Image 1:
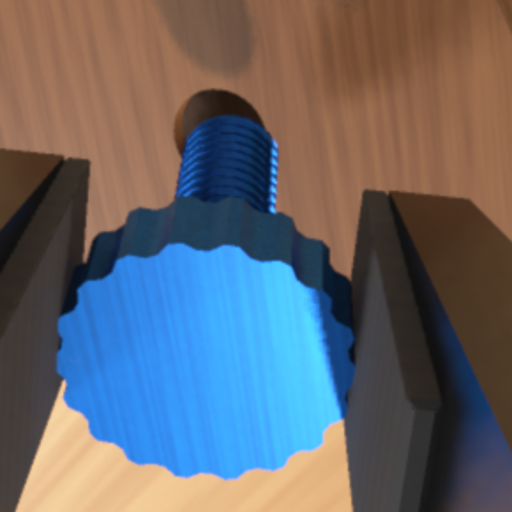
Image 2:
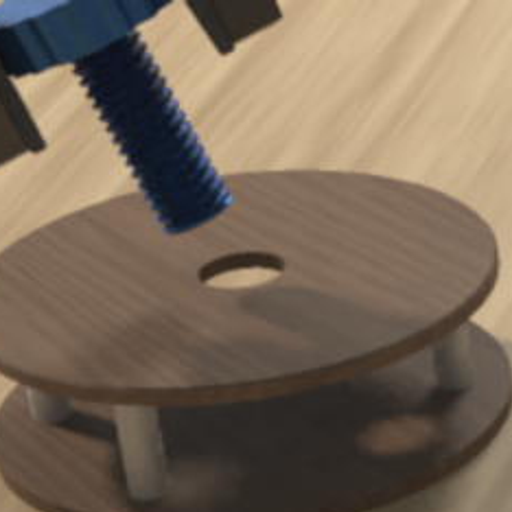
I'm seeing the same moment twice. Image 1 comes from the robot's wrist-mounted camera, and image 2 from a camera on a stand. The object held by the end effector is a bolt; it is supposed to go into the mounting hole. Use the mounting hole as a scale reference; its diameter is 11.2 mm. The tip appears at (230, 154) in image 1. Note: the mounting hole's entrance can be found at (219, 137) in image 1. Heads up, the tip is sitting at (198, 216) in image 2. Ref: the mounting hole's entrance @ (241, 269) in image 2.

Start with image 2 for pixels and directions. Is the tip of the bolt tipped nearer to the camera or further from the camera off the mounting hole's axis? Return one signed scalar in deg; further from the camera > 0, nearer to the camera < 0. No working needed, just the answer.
-6

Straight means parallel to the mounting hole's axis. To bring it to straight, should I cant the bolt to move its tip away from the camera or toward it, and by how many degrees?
Tip away from the camera, 6°

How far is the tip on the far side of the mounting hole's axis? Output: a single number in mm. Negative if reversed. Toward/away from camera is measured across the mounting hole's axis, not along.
-2.8

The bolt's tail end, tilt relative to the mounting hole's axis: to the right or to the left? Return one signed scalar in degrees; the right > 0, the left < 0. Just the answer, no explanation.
-19

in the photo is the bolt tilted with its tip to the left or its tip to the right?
right
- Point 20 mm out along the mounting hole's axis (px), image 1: (143, 201)
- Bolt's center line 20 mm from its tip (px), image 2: (119, 75)
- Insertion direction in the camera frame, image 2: [0.04, 0.86, 0.51]
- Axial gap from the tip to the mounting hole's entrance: 9.2 mm
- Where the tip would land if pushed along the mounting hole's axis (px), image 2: (210, 282)
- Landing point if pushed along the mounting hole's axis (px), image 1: (260, 127)

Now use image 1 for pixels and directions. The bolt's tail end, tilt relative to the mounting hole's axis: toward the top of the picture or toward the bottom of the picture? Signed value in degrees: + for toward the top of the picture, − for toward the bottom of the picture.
-11

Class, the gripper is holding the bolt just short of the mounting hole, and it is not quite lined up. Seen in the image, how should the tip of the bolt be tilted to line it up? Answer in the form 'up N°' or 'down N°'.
down 11°
